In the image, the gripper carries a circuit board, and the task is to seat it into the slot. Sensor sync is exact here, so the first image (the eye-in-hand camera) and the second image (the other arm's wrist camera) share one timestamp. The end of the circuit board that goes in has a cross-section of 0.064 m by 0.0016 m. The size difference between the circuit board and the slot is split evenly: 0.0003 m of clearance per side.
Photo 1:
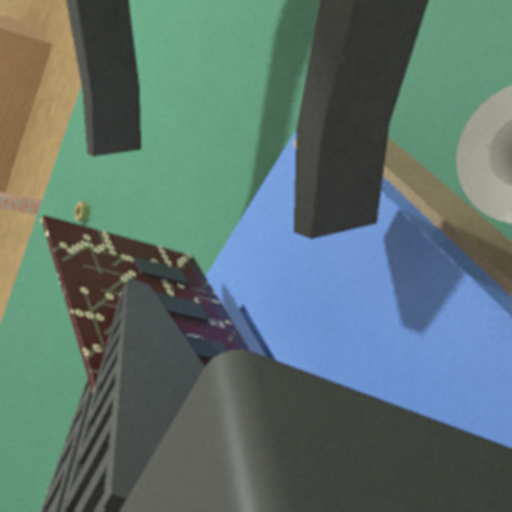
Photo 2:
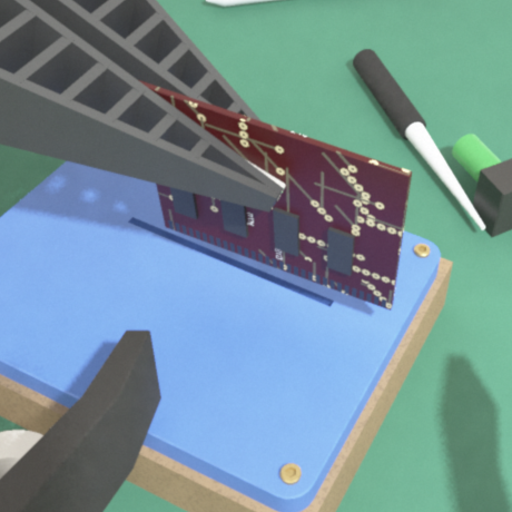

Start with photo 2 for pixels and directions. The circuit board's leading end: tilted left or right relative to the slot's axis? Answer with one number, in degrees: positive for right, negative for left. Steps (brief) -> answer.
Leading end at (276, 265)
30 mm back along its center line: (272, 187)
If it were straight, that would be at (273, 181)
The difference has a component of 1.8 px left
At about 4.39 px/mm, that's 1.8 / 4.39 = 0.4 mm
Its tail end leans asin(0.4 / 30) = 1° that way, so its leading end points right
Answer: +1

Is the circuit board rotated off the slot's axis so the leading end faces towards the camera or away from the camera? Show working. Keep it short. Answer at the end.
If it were straight, the circuit board would be seen about 41° from end-on
It's seen about 37° from end-on
Its tail end leans 41 - 37 = 4° towards the camera, so its leading end points away from the camera
Answer: away

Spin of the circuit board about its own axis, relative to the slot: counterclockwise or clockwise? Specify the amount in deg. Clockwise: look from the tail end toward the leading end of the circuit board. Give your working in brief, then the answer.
Across its leading end, its midline runs from (170, 226) to (387, 307)
Matched to the slot, that would run from (174, 222) to (384, 312)
So it's rolled about 4° counterclockwise
Answer: counterclockwise, 4°

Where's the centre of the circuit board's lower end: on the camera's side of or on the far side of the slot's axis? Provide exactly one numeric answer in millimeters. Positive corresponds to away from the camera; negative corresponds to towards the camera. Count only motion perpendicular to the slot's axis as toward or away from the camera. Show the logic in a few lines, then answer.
Photo 2: leading end at (276, 265), slot at (227, 260)
Photo 1: leading end at (238, 334), slot at (297, 403)
Let g be the gap along the axis, d the offset away from photo 2's camera, and s the offset to the right in photo 2
s ≈ 12.6 mm
In photo 2 it looks -2.8 mm out along the axis: 0.66 g + 0.75 d - 0.03 s = -2.8
In photo 1 it looks -15.5 mm across the axis (down is positive): 0.97 d - 0.26 s = -15.5
Solving: g = 10.7 mm, d = -12.6 mm
Answer: -12.6

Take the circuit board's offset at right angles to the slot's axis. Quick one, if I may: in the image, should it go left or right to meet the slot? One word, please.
left

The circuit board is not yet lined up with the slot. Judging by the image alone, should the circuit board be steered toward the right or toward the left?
Toward the left

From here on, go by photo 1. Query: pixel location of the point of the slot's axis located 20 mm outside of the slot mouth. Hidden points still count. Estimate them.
(230, 398)

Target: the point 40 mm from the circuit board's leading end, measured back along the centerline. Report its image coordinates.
(101, 304)

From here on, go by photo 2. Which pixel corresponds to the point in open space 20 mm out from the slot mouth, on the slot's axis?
(222, 209)

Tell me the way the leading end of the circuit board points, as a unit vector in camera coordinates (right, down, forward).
[-0.08, 0.64, 0.76]

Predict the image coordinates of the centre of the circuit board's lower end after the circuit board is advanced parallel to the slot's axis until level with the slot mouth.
(277, 292)

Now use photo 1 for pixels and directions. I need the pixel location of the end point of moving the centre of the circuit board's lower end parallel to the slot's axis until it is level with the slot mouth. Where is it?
(271, 338)
